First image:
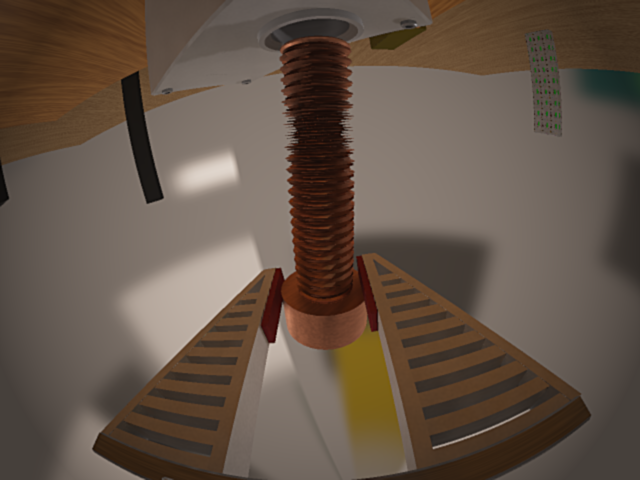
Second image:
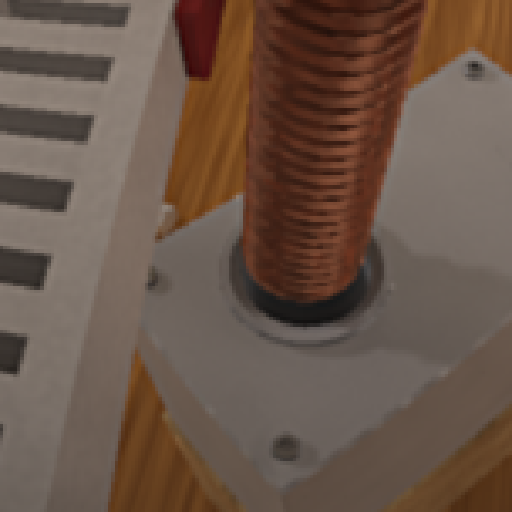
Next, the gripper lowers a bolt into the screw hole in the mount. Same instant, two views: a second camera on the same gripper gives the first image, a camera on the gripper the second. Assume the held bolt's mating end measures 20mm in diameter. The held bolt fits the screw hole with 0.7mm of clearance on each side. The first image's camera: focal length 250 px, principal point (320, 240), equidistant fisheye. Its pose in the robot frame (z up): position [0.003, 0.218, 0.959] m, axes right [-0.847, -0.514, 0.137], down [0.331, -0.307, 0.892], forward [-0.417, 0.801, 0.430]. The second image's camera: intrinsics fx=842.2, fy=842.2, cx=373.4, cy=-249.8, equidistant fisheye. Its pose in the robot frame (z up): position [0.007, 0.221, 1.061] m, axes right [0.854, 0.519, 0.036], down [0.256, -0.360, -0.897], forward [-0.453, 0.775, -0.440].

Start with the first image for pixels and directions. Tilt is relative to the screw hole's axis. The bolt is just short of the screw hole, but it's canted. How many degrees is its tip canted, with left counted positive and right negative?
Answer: -6°

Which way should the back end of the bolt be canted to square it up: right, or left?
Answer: It should be canted right.

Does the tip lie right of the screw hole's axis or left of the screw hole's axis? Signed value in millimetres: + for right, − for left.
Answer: 0.6

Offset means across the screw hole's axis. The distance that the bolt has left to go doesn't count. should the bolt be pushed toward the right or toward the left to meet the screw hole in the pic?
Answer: toward the left

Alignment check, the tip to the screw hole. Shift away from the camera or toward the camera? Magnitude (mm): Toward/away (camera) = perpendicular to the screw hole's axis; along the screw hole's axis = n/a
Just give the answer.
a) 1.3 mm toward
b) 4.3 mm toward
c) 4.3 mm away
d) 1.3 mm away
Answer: a

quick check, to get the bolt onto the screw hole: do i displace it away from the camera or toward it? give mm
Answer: toward the camera, 1.3 mm

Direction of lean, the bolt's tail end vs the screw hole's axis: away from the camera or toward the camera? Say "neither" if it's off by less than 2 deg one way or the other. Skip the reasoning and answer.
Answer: neither
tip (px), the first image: (315, 46)
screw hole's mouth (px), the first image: (311, 37)
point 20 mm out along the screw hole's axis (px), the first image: (321, 103)
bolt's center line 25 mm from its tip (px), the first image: (318, 130)
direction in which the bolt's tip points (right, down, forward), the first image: [-0.04, -0.90, -0.43]
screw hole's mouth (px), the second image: (306, 266)
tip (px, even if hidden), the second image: (302, 252)
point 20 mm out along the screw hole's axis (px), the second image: (302, 203)
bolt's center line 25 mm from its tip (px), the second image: (314, 169)
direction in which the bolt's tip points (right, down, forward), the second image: [-0.13, 0.89, 0.44]
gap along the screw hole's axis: 2.7 mm
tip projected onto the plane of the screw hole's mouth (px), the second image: (302, 259)
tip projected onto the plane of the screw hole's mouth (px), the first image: (313, 38)

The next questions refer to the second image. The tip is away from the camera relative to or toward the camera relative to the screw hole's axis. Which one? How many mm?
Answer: 1.4 mm away
